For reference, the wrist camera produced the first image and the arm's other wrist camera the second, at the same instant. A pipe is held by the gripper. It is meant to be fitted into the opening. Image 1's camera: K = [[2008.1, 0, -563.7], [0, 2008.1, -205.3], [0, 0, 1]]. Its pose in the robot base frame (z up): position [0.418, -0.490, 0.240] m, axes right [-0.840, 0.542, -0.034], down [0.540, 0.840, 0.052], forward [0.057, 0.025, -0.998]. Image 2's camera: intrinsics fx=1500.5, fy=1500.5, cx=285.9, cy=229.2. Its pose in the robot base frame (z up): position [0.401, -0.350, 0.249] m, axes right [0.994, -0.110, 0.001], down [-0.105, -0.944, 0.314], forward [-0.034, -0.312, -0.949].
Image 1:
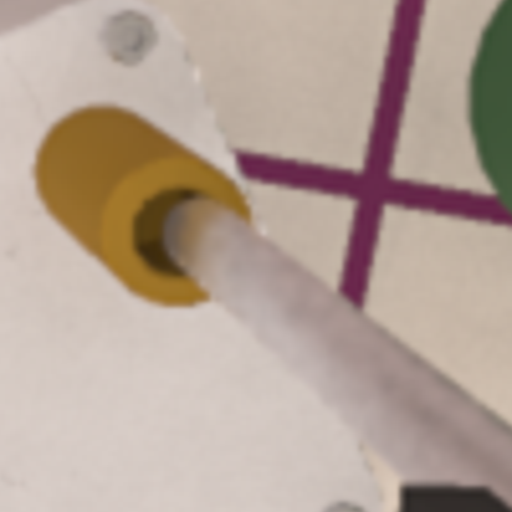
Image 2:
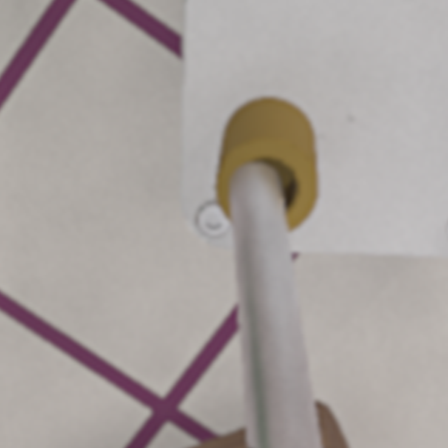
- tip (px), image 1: (202, 235)

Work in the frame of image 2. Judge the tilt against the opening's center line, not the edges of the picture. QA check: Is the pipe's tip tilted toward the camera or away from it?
The tip is tilted 5.1° toward the camera.

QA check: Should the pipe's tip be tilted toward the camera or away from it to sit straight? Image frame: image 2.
The tip should be tilted 5.1° away from the camera.
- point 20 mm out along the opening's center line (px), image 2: (265, 233)
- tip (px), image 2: (254, 186)
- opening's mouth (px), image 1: (179, 233)
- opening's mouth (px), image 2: (266, 188)
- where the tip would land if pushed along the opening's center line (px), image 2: (255, 184)
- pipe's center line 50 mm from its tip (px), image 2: (274, 356)
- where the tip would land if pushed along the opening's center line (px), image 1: (198, 232)
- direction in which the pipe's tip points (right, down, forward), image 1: [0.13, 0.00, 0.99]
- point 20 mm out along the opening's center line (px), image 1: (256, 295)

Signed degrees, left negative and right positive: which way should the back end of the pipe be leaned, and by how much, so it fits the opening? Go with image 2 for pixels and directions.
-3.8°
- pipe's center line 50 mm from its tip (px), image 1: (375, 384)
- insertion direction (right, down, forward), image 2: [0.00, -0.31, 0.95]

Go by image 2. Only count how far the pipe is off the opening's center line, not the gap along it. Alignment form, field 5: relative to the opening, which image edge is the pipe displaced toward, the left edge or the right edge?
Left edge

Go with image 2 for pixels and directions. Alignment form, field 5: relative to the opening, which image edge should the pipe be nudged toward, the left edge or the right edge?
Right edge
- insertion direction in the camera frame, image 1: [0.03, -0.05, 1.00]
